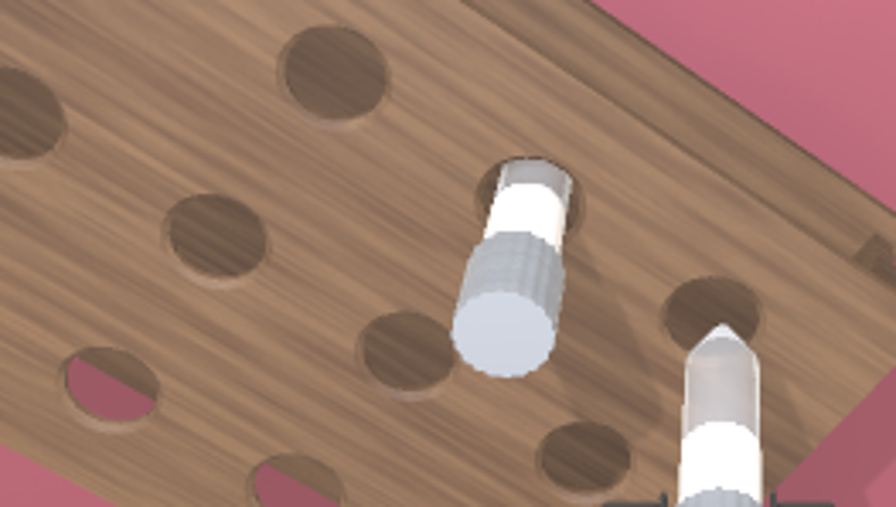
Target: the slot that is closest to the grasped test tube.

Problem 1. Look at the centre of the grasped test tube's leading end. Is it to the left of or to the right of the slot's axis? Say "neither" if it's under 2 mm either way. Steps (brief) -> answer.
Tip at (722, 332), slot at (712, 322)
Gap along the axis ≈ 2.3 mm
Pushed straight in, it lands at (722, 322)
Its miss has a component of 10.4 px to the right
Scale that way ≈ 7.96 px/mm
Offset = 10.4 / 7.96 = 1.3 mm
So: neither
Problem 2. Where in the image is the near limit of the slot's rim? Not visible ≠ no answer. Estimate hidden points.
(712, 282)
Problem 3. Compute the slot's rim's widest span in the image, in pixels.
94
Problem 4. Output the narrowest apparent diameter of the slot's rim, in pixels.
79
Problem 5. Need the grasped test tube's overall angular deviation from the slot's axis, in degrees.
0
